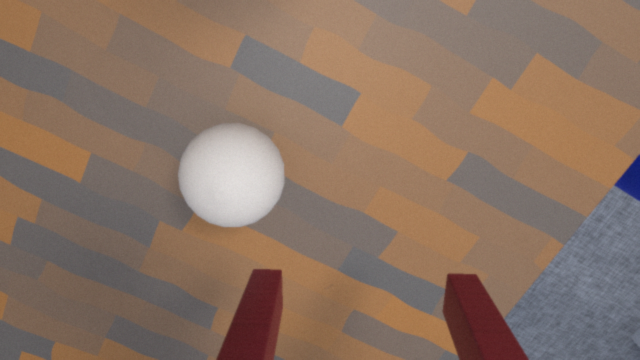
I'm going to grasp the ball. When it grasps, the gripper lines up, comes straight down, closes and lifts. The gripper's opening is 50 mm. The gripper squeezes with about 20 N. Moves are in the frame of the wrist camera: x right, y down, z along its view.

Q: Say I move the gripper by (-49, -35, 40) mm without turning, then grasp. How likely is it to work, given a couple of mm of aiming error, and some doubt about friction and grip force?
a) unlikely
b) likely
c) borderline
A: c

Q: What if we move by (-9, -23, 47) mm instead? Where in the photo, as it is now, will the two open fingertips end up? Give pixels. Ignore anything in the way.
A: (269, 206) and (390, 208)

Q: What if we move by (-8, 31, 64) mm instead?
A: (275, 323) and (386, 326)

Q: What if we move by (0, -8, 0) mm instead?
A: (282, 264) and (444, 267)

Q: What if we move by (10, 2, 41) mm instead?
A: (317, 270) and (442, 273)
